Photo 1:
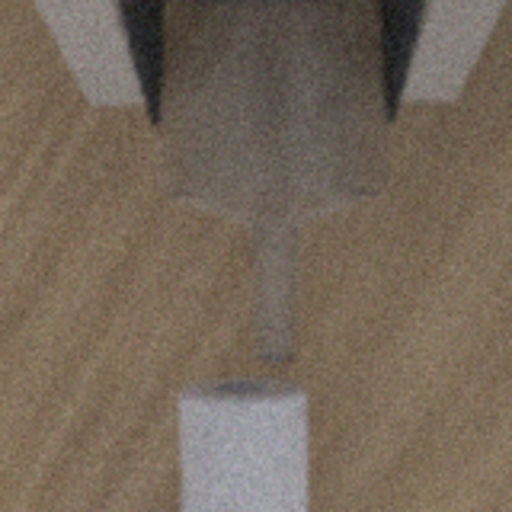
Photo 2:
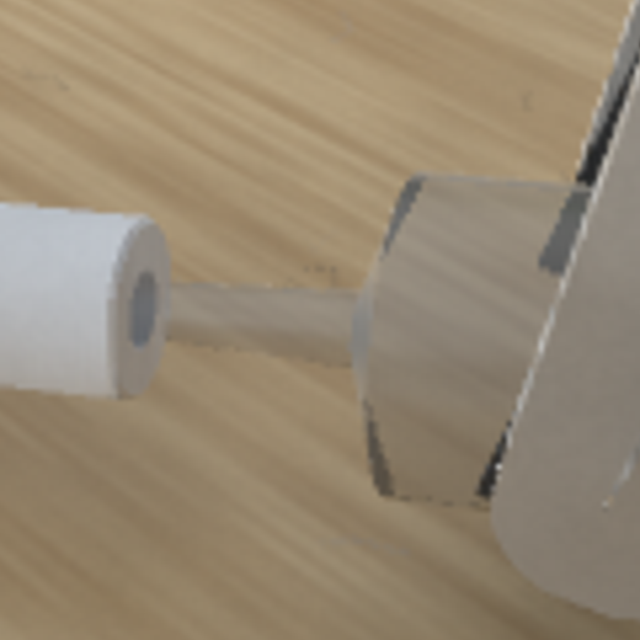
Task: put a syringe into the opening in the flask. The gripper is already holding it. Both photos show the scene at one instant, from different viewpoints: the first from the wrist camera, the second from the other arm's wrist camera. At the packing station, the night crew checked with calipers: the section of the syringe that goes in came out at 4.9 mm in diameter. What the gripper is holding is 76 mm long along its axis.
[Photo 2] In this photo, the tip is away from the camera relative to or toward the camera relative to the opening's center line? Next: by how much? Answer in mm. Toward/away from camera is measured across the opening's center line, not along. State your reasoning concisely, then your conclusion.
Photo 2: tip at (171, 311), opening at (143, 309)
Photo 1: tip at (275, 357), opening at (242, 387)
Let g be the gap along the axis, d the offset away from photo 2's camera, and s the offset downward in photo 2
s ≈ -0.1 mm
In photo 2 it looks 1.8 mm out along the axis: 0.95 g + 0.32 d = 1.8
In photo 1 it looks 3.2 mm across the axis (right is positive): -0.73 d + 0.68 s = 3.2
Solving: g = 3.4 mm, d = -4.5 mm
So: 4.5 mm toward
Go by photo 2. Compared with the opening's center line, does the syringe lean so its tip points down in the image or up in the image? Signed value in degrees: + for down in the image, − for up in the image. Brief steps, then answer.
Tip at (171, 311)
20 mm back along its center line: (474, 342)
If it were straight, that would be at (474, 342)
The difference has a component of 0.1 px up in the image
At about 15.96 px/mm, that's 0.1 / 15.96 = 0.0 mm
Its back end leans asin(0.0 / 20) = 0° that way
So: 0
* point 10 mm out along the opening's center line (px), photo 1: (240, 285)
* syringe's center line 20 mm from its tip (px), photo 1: (273, 145)
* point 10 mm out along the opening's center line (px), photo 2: (287, 324)
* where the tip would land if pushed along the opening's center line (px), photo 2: (122, 306)
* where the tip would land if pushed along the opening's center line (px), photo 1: (276, 392)
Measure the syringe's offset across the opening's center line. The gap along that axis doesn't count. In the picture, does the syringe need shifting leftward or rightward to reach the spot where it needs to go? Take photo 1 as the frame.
It needs shifting leftward.
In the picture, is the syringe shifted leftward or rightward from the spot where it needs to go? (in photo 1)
It's shifted rightward.
